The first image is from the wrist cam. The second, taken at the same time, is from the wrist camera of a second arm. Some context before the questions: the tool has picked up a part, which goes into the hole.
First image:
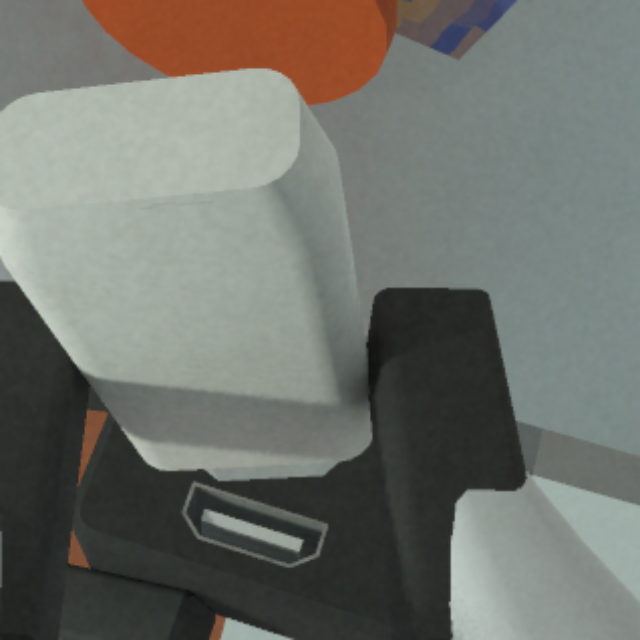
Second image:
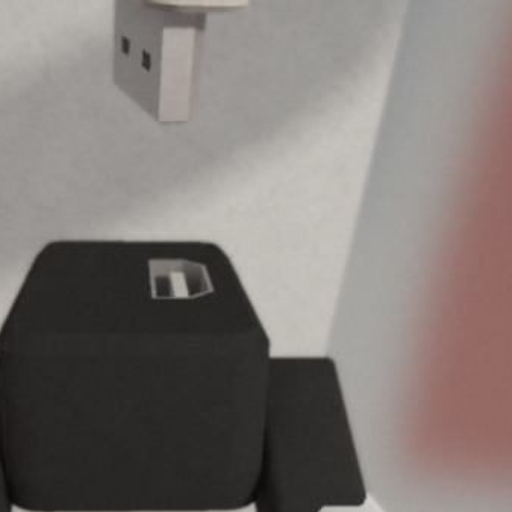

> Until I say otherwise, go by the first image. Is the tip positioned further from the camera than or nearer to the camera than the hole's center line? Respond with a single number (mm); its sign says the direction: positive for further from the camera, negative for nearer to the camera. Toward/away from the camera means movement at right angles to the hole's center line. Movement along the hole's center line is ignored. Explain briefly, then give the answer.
The first image: tip at x=271, y=456, hole at x=252, y=527
The second image: tip at x=156, y=103, hole at x=179, y=277
Let g be the gap along the axis, d the offset away from the first image's camera, and s the offset to the right in the first image
s ≈ 1.2 mm
In the first image it looks 6.8 mm out along the axis: 0.29 g + 0.96 d - 0.02 s = 6.8
In the second image it looks 15.9 mm out along the axis: 0.97 g - 0.06 d + 0.23 s = 15.9
Solving: g = 16.2 mm, d = 2.2 mm
So: 2.2
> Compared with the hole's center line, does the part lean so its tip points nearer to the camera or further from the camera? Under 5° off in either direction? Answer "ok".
ok
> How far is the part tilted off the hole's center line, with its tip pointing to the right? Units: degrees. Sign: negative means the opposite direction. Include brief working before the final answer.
Tip at x=271, y=456
30 mm back along its center line: x=205, y=297
If it were straight, that would be at x=290, y=301
The difference has a component of 85.2 px to the left
At about 14.68 px/mm, that's 85.2 / 14.68 = 5.8 mm
Its rear end leans asin(5.8 / 30) = 11° that way, so its tip points to the right
So: 11
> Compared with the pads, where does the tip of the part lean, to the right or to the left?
right
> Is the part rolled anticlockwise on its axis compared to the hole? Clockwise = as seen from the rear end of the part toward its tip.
yes
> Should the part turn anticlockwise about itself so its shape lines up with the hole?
no
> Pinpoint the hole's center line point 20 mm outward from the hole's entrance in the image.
x=257, y=464
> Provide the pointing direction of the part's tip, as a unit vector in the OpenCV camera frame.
[0.17, 0.38, 0.91]
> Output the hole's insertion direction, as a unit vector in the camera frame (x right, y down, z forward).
[-0.02, 0.37, 0.93]
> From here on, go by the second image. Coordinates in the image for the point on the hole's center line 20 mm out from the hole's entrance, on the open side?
x=184, y=59
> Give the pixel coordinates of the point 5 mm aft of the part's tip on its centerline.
x=159, y=44
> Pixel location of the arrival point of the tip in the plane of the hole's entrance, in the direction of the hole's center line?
x=155, y=276
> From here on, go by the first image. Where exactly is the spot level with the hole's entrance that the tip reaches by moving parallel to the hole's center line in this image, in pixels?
x=264, y=509
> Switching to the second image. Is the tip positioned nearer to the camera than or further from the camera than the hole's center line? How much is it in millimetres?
further, 0.6 mm
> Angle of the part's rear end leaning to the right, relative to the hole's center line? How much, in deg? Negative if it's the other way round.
3
